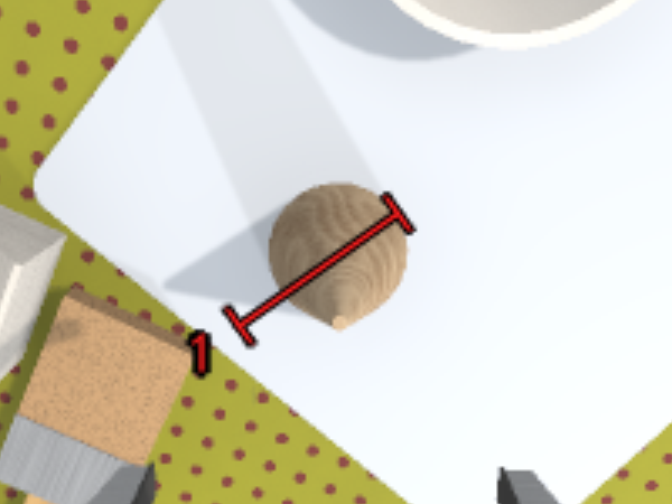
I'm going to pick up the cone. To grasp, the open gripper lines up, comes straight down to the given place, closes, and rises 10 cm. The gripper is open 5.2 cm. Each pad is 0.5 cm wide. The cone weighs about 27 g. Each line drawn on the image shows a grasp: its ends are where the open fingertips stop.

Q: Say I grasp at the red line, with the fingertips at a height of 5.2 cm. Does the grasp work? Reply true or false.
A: false
